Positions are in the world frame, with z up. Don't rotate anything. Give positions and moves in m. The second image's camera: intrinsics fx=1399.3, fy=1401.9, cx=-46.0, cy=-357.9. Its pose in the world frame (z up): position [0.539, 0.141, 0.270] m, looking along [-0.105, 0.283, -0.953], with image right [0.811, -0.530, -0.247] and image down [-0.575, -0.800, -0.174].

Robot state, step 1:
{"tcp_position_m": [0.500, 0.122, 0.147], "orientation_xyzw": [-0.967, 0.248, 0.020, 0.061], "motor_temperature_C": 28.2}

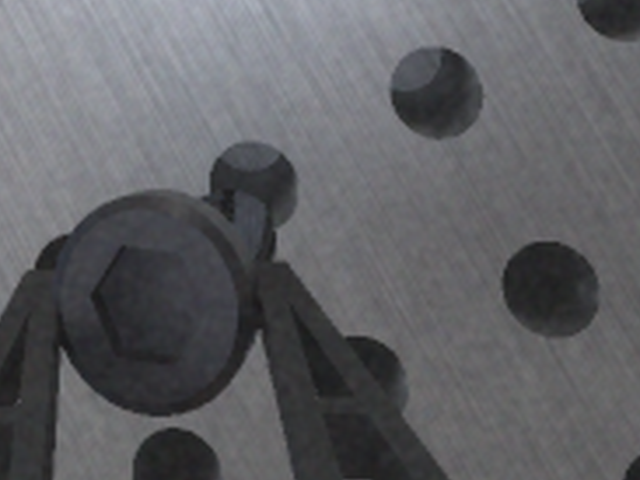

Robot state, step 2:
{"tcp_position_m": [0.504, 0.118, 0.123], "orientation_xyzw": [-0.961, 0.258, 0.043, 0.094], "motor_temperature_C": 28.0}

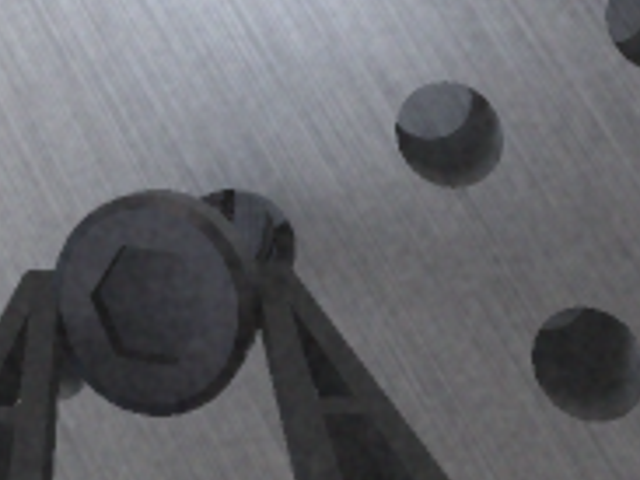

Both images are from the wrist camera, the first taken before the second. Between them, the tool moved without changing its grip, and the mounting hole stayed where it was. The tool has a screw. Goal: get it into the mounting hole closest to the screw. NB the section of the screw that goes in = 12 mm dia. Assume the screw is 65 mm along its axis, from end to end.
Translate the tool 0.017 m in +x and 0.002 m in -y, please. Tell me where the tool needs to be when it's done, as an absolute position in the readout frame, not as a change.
[0.521, 0.116, 0.123]

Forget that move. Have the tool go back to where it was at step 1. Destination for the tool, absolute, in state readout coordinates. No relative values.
[0.500, 0.122, 0.147]
